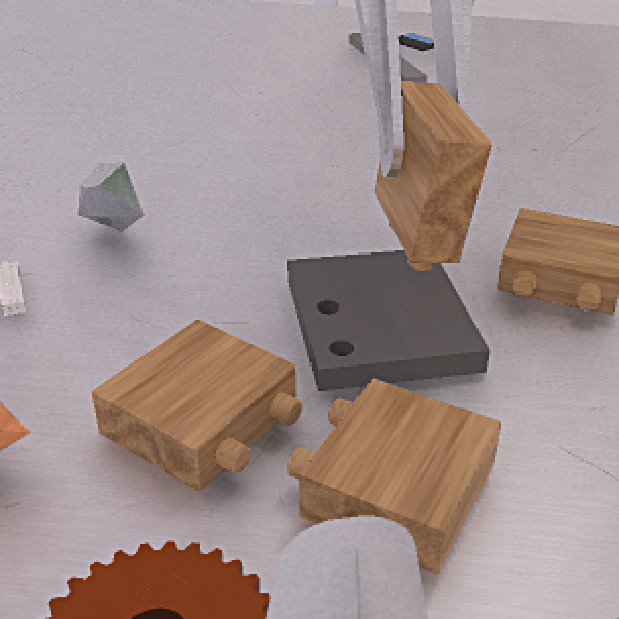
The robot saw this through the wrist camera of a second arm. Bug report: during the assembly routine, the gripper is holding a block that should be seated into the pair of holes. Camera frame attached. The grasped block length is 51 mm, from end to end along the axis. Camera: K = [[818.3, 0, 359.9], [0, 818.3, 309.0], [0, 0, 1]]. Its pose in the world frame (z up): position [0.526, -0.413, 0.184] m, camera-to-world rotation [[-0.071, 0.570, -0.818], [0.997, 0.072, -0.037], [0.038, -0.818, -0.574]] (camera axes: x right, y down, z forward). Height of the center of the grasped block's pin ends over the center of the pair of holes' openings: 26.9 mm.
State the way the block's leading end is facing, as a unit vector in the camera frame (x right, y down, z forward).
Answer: [-0.16, 0.81, 0.57]
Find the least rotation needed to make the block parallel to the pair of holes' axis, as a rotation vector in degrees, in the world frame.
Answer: [7, 0, 0]
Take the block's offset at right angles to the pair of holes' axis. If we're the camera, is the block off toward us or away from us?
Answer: away from us
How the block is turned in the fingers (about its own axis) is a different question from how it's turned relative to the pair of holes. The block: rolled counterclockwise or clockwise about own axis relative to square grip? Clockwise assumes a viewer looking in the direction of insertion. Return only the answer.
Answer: counterclockwise
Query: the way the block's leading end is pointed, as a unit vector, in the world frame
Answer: [0.00, -0.12, -0.99]
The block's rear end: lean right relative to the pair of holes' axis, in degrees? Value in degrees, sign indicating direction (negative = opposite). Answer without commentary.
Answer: 7
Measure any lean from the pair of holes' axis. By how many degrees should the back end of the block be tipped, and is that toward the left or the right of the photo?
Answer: 7°, toward the left.
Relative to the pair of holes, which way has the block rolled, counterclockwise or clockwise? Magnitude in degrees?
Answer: counterclockwise, 2 deg
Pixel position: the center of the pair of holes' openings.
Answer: x=334, y=327
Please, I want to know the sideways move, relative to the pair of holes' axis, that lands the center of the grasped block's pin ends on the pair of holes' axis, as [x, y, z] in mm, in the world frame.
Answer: [15.6, -24.8, 0.0]
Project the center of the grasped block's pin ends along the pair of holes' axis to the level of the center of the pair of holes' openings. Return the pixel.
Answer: x=404, y=307
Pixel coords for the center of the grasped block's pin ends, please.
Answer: x=409, y=245
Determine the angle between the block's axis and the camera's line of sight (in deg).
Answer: 60 deg
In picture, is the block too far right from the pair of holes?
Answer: Yes
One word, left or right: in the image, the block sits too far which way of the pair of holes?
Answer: right
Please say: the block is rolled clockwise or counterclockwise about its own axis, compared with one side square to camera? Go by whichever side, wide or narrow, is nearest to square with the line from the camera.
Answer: counterclockwise
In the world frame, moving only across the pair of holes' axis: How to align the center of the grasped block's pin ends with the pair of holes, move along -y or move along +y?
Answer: -y
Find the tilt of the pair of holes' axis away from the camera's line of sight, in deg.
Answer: 54 deg
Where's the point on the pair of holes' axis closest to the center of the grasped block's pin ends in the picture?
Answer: x=336, y=263
